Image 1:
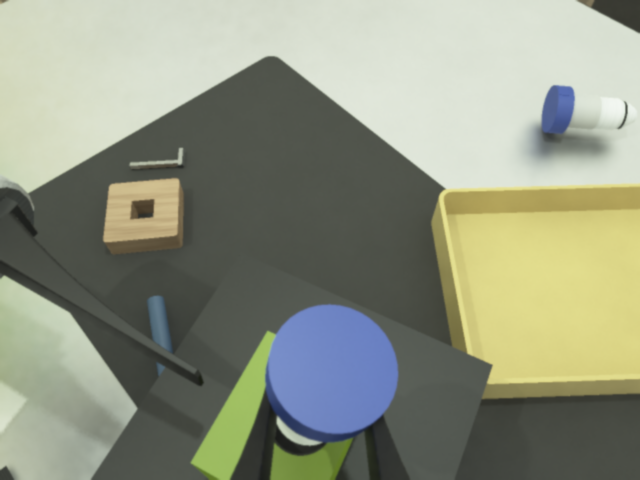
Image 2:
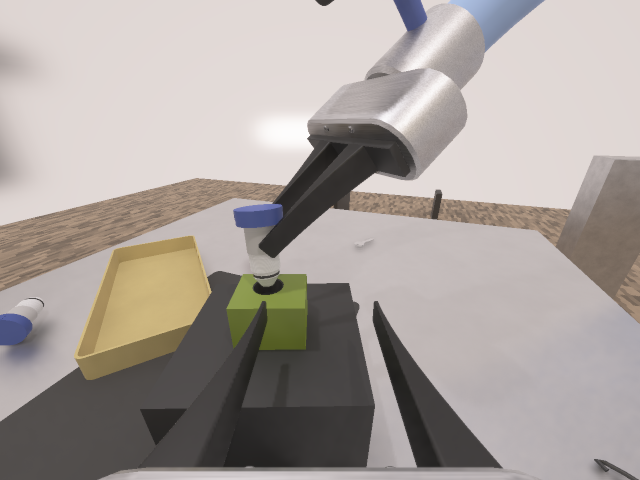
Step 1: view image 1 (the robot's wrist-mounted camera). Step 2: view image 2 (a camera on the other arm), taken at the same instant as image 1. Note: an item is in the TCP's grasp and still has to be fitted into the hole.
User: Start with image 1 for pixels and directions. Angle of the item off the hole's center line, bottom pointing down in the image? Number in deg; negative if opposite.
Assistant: -1
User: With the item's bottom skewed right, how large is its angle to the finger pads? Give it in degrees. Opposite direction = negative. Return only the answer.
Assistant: -9
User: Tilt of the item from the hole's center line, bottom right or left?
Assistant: Left
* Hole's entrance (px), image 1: [301, 420]
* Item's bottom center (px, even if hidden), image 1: [302, 418]
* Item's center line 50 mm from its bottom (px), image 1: [328, 375]
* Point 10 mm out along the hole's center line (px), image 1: [300, 412]
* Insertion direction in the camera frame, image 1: [0.00, 0.53, 0.85]
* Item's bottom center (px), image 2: [267, 283]
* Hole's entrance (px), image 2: [268, 285]
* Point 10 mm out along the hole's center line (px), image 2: [267, 274]
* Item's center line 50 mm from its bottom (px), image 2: [259, 219]
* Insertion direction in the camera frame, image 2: [0.00, 0.91, 0.41]
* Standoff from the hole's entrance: 2 mm
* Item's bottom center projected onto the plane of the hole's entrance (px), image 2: [268, 285]
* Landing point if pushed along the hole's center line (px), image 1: [302, 420]
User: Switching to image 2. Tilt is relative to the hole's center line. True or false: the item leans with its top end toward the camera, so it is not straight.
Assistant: False
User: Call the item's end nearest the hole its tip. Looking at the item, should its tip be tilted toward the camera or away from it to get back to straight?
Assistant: away
